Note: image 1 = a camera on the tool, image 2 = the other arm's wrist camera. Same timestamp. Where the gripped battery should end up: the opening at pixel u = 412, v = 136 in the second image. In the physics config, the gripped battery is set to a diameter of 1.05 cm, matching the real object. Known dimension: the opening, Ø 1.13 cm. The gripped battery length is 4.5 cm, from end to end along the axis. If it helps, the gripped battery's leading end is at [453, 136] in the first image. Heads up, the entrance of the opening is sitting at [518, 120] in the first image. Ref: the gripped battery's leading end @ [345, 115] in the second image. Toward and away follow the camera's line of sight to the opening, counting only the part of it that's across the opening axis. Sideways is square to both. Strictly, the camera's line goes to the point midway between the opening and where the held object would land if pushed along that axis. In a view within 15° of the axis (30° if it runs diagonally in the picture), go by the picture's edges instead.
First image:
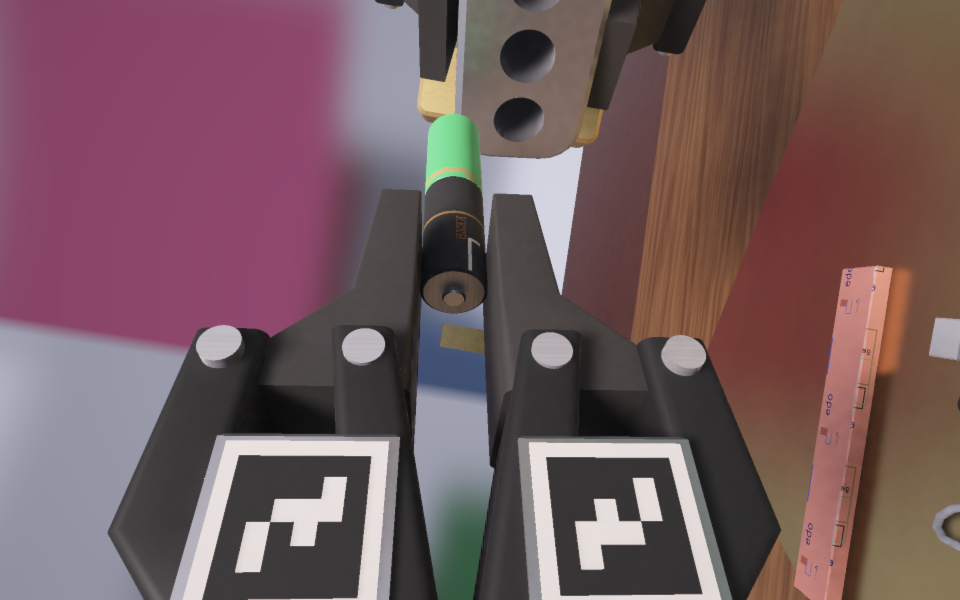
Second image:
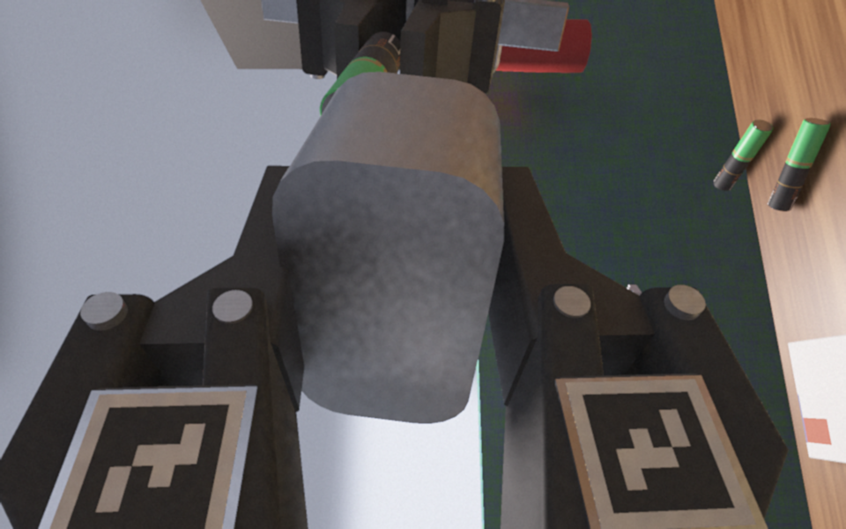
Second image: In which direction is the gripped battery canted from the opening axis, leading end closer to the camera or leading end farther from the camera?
Closer

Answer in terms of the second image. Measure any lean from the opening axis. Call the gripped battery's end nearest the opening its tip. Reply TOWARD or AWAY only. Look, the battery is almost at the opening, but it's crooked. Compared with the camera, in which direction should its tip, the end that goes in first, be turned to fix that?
AWAY

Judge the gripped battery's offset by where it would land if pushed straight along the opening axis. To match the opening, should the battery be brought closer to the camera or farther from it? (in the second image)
Closer

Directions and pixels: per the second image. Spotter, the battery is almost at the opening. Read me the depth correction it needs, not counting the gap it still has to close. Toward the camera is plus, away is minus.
+7.1 mm

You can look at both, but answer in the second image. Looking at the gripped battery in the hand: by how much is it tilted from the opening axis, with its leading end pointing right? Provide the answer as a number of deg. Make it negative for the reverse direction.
-1.7

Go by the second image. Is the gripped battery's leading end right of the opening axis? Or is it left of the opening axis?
Left

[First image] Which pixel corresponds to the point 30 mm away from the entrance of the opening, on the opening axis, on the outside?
[527, 210]

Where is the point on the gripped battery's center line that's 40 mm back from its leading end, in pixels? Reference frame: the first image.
[453, 274]

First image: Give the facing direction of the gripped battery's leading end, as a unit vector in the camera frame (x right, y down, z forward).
[-0.03, -0.74, 0.67]

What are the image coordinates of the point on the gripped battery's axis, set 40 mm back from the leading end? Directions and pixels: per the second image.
[382, 57]

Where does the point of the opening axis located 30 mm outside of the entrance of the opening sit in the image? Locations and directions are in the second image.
[428, 75]

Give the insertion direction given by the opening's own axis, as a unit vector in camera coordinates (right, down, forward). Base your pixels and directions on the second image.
[-0.10, 0.64, -0.77]

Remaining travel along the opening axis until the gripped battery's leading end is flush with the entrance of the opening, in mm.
11.0 mm

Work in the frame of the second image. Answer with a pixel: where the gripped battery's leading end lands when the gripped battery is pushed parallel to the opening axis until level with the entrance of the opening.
[332, 140]

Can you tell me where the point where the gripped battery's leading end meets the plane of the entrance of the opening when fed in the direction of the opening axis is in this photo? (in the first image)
[454, 106]
